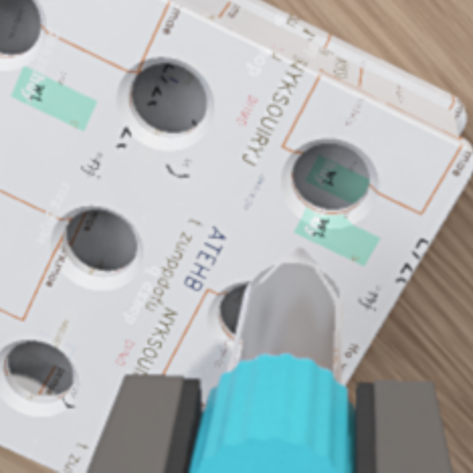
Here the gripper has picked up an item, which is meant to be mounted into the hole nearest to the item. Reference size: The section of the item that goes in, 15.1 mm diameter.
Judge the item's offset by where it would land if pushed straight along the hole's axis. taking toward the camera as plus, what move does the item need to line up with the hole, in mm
+1 mm

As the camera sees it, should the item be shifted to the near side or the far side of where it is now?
the near side

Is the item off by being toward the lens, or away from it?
Away from the lens, 1 mm.

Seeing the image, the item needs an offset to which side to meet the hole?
The right

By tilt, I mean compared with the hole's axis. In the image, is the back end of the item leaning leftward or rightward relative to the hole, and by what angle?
Rightward, 2°
